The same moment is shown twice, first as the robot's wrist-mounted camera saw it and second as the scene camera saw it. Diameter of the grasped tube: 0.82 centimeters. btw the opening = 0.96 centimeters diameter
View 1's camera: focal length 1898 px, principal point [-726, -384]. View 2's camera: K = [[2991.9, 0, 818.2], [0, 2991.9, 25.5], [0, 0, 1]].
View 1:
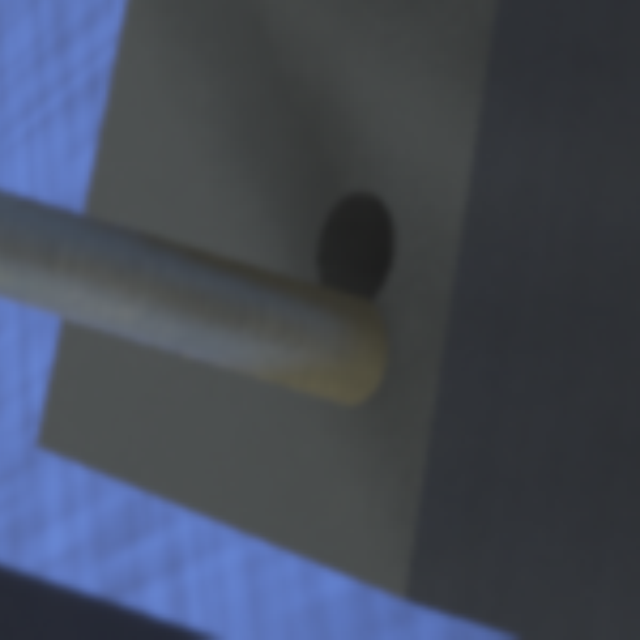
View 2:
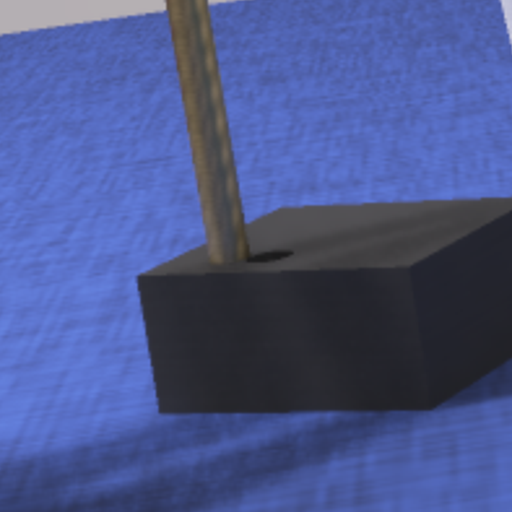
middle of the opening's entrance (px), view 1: [354, 249]
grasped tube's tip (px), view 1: [353, 350]
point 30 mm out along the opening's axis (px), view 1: [5, 133]
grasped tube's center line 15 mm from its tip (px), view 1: [170, 294]
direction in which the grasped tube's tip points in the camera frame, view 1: [0.96, 0.29, -0.01]
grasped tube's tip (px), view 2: [230, 259]
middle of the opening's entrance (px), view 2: [269, 256]
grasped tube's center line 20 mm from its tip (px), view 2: [213, 161]
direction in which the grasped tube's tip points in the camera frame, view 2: [0.14, 0.98, 0.12]
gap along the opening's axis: 0.3 mm
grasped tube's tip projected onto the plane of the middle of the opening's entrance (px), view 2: [230, 260]
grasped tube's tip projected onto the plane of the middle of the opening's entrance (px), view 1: [357, 351]

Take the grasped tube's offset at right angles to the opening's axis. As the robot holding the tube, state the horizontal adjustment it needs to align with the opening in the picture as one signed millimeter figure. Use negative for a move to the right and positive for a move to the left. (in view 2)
-7.8 mm

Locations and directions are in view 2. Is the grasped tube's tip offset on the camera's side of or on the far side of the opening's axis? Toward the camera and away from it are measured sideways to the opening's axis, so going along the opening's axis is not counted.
far side

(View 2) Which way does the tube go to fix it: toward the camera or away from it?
Toward the camera, 2.5 mm.

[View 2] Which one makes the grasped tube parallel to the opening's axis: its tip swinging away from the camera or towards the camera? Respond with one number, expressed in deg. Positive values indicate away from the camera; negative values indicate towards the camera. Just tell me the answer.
2
